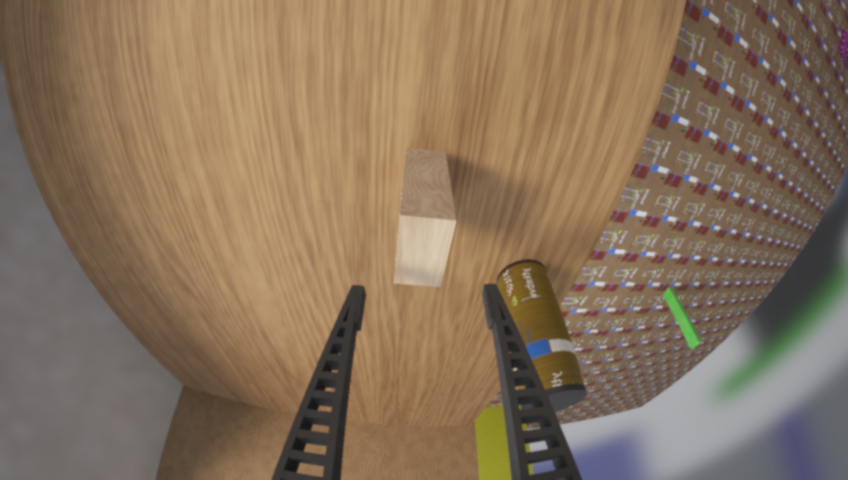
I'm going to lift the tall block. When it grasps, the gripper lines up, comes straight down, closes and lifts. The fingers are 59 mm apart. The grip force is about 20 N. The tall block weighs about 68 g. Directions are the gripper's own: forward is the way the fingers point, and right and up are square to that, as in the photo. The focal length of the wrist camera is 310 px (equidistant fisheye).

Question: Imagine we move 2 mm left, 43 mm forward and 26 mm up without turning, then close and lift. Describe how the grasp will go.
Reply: It's held firmly, and lifts cleanly.

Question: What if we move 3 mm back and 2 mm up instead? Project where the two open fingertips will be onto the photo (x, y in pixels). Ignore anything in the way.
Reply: (364, 291) and (484, 290)

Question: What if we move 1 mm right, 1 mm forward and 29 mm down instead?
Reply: (374, 320) and (476, 319)
